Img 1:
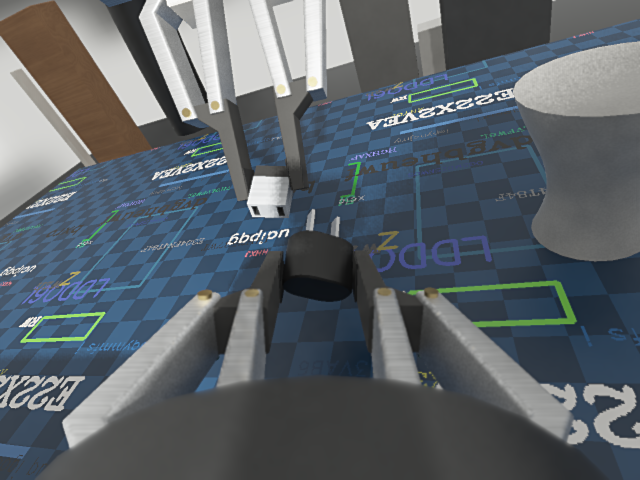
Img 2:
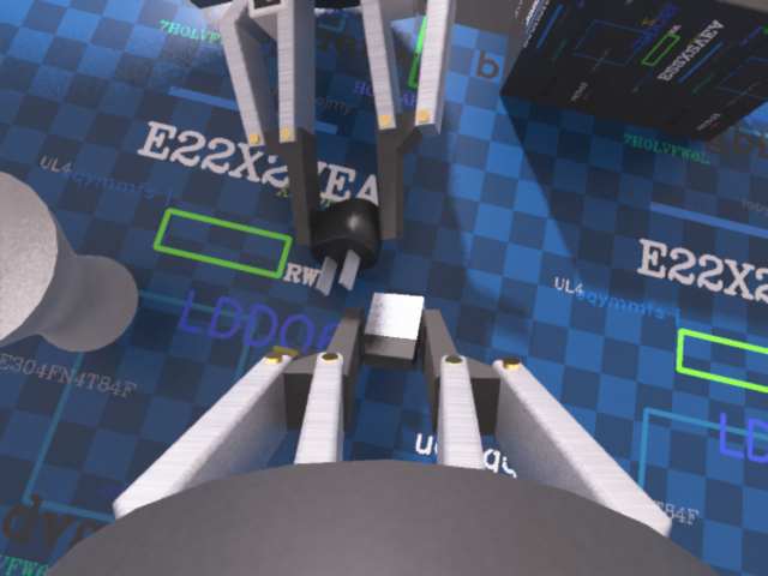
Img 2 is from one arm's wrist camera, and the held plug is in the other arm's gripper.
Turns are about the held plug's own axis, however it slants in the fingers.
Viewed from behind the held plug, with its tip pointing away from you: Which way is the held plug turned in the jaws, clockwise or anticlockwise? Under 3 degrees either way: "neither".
clockwise
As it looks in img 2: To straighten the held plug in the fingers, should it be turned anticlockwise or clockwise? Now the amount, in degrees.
22 degrees clockwise
